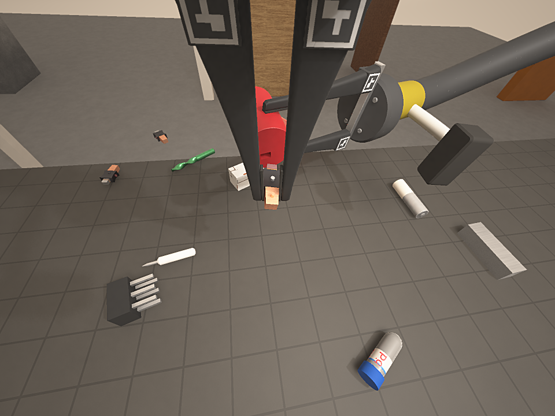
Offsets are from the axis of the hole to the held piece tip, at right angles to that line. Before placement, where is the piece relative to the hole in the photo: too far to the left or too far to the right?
It's too far to the right.

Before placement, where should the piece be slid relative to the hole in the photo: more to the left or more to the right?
It should be slid more to the left.

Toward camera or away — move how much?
4 mm toward the camera.

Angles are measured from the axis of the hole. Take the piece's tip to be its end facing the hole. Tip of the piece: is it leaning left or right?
Right.

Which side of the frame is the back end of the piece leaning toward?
Left

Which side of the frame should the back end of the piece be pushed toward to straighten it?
Right
